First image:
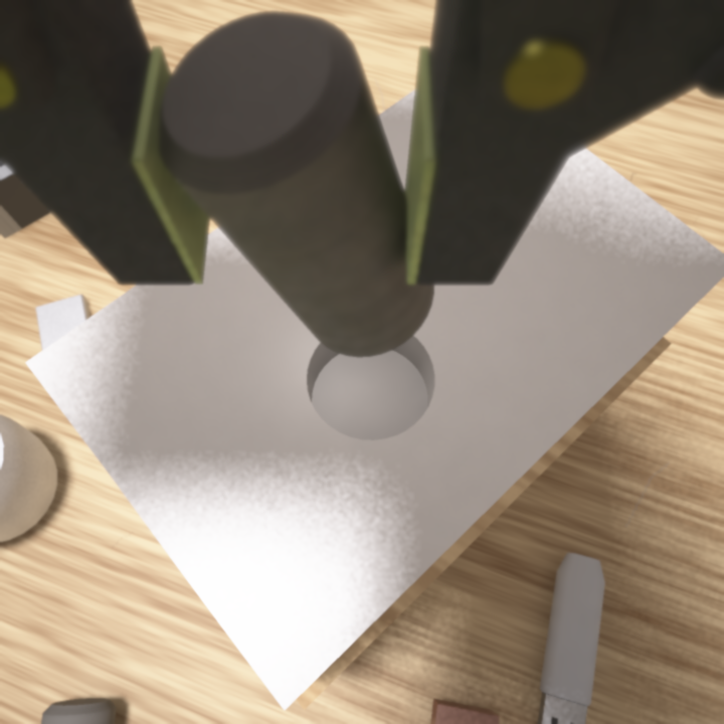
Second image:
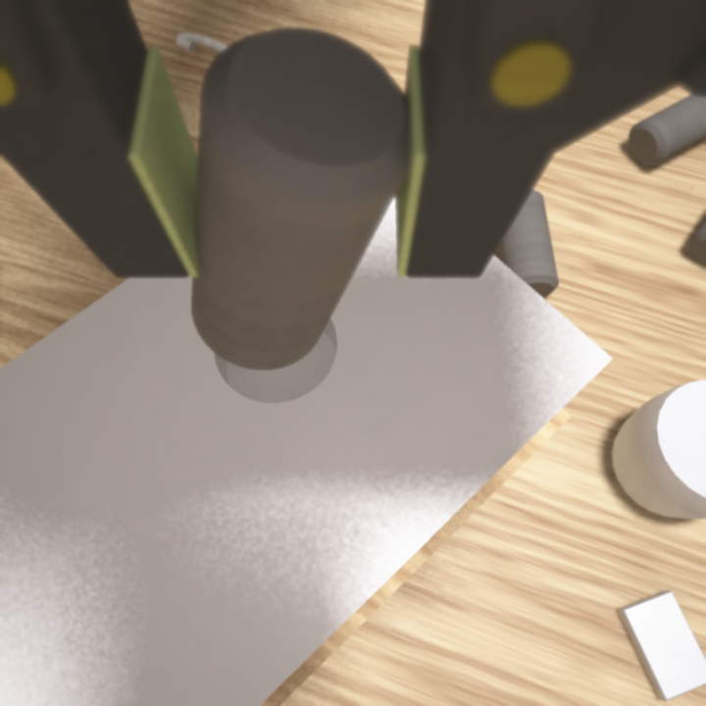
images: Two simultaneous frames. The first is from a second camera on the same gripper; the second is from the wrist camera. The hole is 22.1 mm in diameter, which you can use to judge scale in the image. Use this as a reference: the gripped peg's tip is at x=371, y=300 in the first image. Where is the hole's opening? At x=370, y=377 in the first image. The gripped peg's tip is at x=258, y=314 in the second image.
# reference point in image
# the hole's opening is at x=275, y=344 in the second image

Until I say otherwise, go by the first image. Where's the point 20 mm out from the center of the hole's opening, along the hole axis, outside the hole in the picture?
x=372, y=327
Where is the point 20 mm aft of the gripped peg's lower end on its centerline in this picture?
x=326, y=223
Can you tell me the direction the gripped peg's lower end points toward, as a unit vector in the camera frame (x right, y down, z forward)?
[0.26, 0.34, 0.90]
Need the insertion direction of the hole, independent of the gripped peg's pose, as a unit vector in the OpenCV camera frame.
[0.00, 0.38, 0.93]
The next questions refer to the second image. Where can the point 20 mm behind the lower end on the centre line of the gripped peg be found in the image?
x=279, y=236
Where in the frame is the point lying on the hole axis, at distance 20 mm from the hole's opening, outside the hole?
x=259, y=291
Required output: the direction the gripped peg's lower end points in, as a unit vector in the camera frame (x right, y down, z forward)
[-0.26, 0.38, 0.89]
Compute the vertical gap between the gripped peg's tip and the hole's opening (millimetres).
20.5
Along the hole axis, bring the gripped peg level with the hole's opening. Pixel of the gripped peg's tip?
x=275, y=365
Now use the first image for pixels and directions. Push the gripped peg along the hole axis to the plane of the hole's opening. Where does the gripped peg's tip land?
x=369, y=355
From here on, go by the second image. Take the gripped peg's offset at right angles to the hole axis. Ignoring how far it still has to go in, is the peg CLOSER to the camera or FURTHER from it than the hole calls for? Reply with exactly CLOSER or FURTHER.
CLOSER
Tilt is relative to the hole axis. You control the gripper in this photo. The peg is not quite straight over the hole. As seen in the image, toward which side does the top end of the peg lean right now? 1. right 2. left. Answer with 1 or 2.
1
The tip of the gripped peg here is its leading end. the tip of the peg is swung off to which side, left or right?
left
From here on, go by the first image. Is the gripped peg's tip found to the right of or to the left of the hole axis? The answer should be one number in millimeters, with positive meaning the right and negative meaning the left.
-0.4
